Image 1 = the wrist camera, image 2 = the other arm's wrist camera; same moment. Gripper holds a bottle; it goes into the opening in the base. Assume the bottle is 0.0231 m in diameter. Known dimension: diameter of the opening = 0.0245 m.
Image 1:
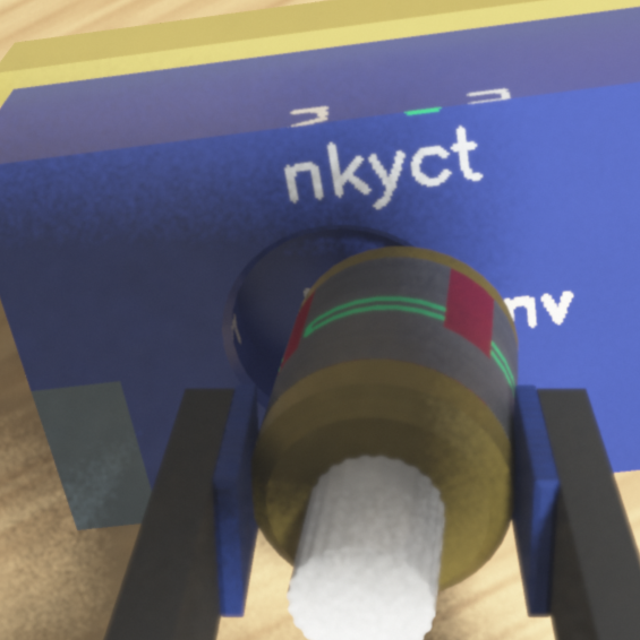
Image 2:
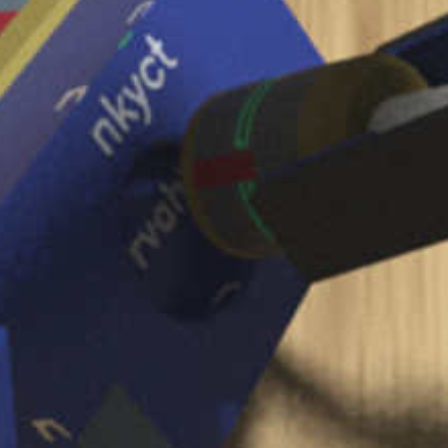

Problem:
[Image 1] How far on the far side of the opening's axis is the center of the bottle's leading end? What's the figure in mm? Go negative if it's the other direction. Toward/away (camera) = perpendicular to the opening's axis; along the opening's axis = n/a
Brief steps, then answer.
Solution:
Image 1: leading end at x=407, y=338, opening at x=343, y=334
Image 2: leading end at x=236, y=175, opening at x=191, y=229
Let g be the gap along the axis, d the offset away from image 1's camera, and s the offset to the right in image 1
s ≈ 6.8 mm
In image 1 it looks 0.0 mm out along the axis: 0.5 g + 0.87 d - 0.04 s = 0.0
In image 2 it looks 7.6 mm out along the axis: 0.71 g + 0.31 d + 0.63 s = 7.6
Solving: g = 6.1 mm, d = -3.2 mm
So: -3.2
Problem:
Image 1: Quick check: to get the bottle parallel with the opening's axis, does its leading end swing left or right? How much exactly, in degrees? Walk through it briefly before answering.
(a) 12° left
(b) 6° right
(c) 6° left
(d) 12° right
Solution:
Leading end at x=407, y=338
30 mm back along its center line: x=376, y=513
If it were straight, that would be at x=411, y=515
The difference has a component of 35.2 px left
At about 11.79 px/mm, that's 35.2 / 11.79 = 3.0 mm
Its back end leans asin(3.0 / 30) = 6° that way, so its leading end points right
So: c
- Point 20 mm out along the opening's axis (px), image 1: x=337, y=438
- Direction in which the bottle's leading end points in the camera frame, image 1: [0.10, -0.54, 0.84]
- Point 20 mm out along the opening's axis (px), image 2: x=300, y=206
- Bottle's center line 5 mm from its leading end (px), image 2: x=261, y=170
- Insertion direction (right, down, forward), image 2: [-0.73, 0.09, 0.68]
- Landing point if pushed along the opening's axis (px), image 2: x=205, y=183
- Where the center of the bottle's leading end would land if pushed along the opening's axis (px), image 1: x=406, y=310
